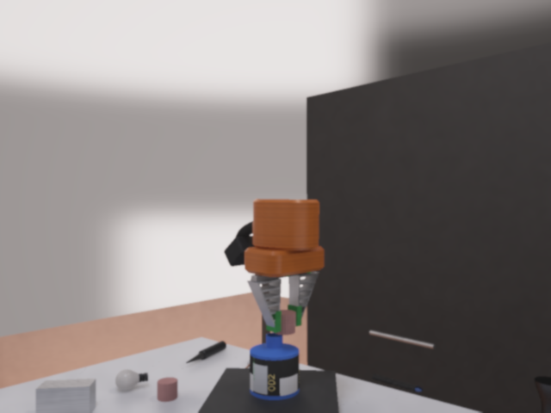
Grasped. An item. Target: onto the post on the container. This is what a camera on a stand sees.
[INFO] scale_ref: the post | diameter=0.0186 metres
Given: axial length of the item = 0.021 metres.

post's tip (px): (274, 334)
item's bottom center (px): (284, 331)
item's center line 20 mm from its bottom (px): (284, 313)
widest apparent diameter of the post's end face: 17 px
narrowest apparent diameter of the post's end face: 4 px
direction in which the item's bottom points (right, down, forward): [-0.01, 1.00, 0.03]
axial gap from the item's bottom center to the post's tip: 2.5 mm
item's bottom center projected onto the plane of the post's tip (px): (284, 334)

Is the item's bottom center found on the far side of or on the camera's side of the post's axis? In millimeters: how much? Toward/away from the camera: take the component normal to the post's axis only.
Unclear from this view: probably between 11.0 mm to the camera's side and 6.0 mm to the far side. A closer look or another angle would help.

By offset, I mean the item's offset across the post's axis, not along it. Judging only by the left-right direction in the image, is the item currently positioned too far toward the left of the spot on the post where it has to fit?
No
